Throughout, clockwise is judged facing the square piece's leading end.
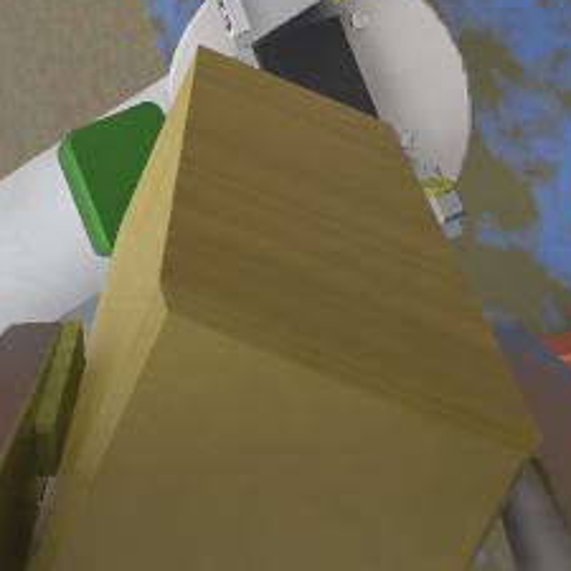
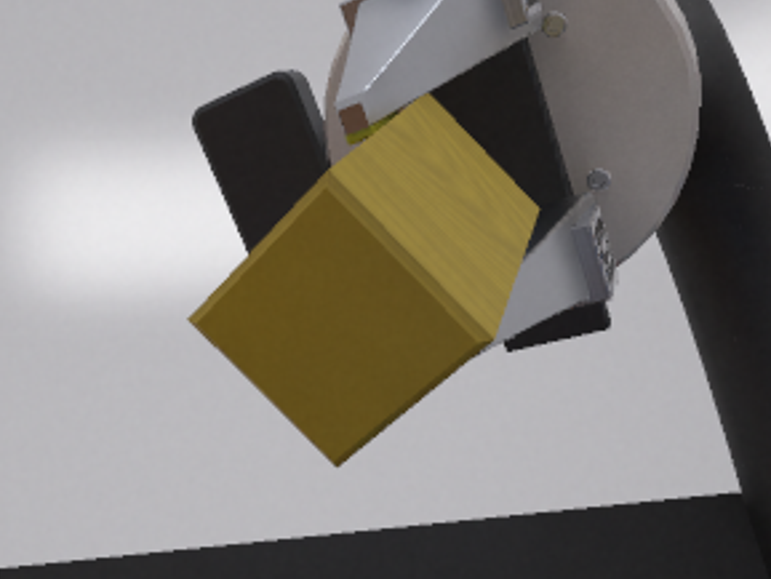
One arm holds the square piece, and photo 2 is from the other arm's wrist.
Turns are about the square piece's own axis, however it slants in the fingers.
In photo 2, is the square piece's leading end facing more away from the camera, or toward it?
Toward
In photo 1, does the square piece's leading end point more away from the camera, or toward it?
Away
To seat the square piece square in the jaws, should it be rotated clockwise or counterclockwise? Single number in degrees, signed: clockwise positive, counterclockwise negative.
25
